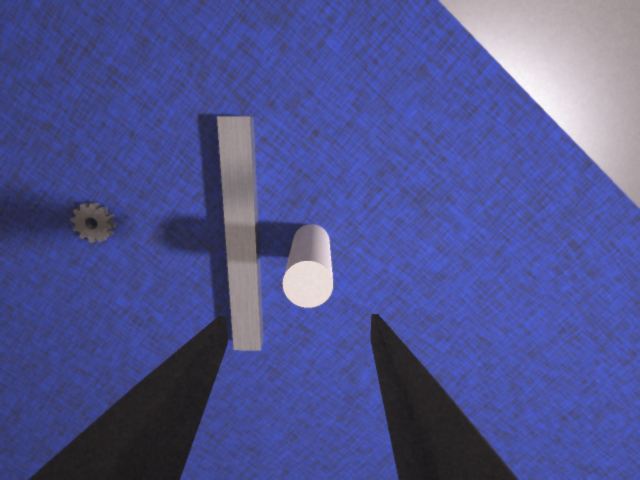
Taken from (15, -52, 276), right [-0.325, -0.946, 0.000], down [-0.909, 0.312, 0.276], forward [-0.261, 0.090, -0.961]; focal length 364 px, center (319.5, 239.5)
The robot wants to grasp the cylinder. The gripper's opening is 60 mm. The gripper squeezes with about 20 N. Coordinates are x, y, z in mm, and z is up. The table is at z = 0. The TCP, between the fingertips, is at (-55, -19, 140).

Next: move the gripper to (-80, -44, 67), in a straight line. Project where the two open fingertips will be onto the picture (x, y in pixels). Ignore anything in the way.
(309, 291) and (405, 289)

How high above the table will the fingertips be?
67 mm

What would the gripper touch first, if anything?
The cylinder

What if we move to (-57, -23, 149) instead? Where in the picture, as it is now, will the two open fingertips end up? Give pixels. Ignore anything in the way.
(233, 341) and (384, 339)

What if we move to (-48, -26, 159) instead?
(223, 333) and (389, 331)

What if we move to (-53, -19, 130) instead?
(230, 314) and (366, 312)

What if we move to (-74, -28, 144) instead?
(262, 364) and (405, 362)

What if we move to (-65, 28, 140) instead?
(135, 379) and (273, 377)

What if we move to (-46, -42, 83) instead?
(283, 251) and (391, 249)

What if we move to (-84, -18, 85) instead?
(267, 323) and (370, 322)

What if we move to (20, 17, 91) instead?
(127, 173) and (246, 171)
